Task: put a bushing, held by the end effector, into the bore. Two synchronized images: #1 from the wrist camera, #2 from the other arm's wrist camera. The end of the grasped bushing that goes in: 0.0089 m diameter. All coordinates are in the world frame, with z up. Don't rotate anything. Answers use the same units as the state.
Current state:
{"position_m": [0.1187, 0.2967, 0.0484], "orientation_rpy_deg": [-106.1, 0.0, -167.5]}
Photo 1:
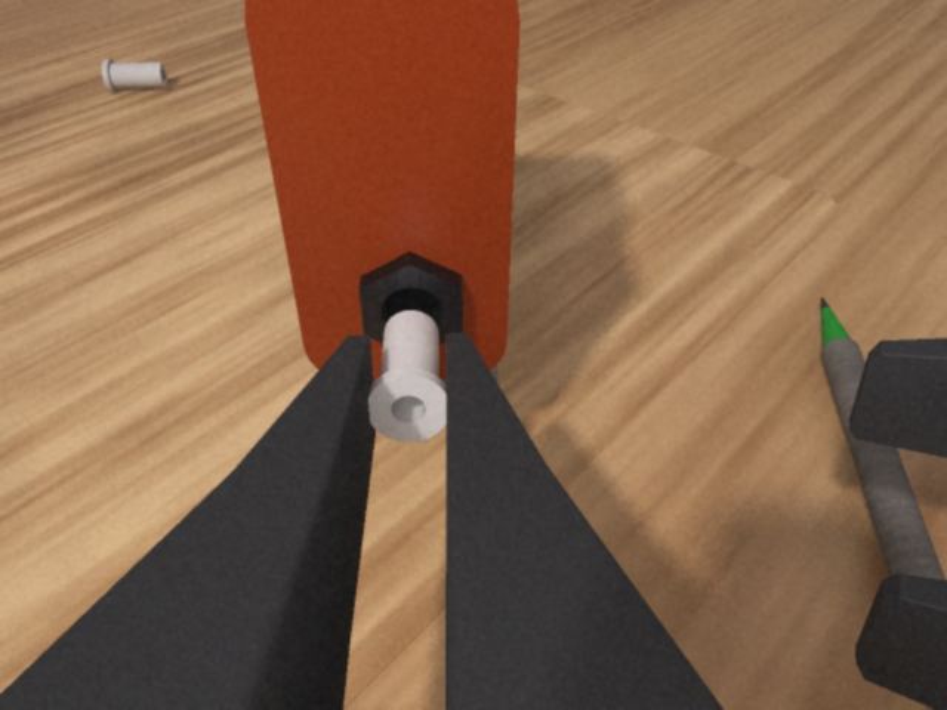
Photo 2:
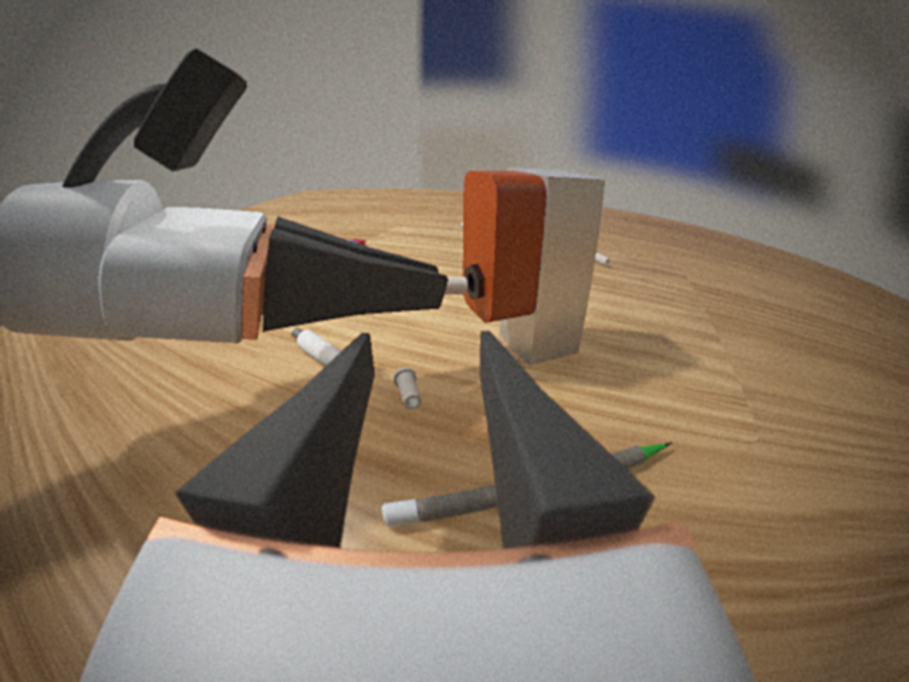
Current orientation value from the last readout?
[-106.1, 0.0, -167.5]
